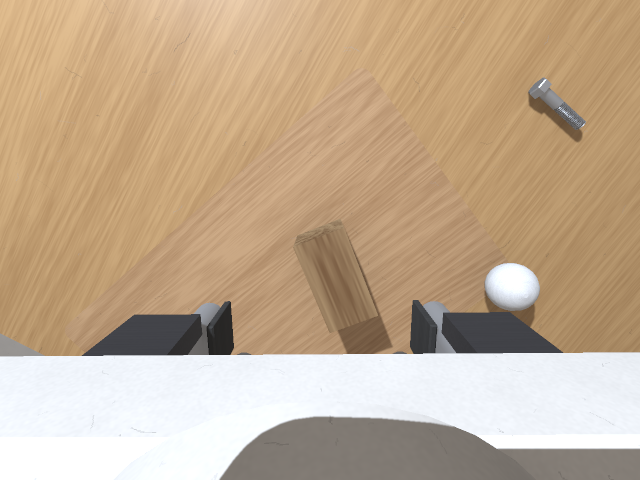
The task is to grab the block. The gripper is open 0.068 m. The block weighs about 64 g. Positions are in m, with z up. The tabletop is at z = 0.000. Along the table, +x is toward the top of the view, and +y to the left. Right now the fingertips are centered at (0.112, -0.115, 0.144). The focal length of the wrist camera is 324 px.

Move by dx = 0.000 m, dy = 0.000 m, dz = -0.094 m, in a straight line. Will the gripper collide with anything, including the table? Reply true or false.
false

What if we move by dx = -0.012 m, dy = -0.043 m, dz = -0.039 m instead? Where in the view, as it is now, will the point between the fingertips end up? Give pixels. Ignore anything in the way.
(406, 310)

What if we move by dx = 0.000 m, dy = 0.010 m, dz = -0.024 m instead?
(298, 299)
